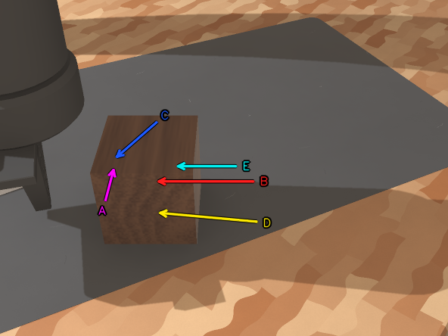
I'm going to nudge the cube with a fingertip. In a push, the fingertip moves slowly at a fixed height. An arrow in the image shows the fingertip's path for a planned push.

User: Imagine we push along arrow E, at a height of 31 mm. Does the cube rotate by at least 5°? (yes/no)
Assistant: yes
